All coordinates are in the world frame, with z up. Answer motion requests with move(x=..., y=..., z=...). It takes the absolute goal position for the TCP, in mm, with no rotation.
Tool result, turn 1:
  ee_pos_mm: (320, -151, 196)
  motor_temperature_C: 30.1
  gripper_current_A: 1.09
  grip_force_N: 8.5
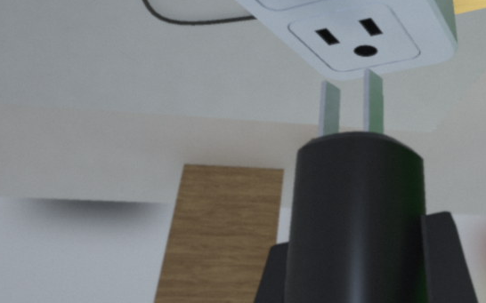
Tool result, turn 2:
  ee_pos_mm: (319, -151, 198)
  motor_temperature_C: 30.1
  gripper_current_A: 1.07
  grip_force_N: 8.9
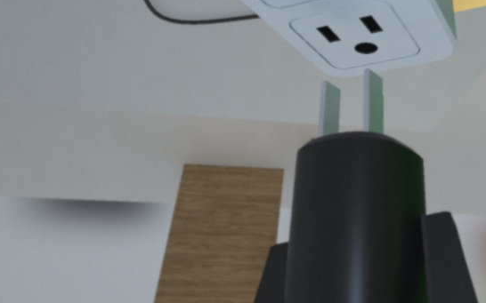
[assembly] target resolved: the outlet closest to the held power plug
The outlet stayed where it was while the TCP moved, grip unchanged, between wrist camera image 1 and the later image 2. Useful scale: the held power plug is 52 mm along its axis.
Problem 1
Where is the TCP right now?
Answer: (319, -151, 198)

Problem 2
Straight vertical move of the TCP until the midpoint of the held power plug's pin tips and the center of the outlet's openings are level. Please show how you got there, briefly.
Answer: Now at (319, -151, 198)
Move by (0, 0, -15)
x: 319 + 0 = 319
y: -151 + 0 = -151
z: 198 - 15 = 183
Final answer: move(x=319, y=-151, z=183)
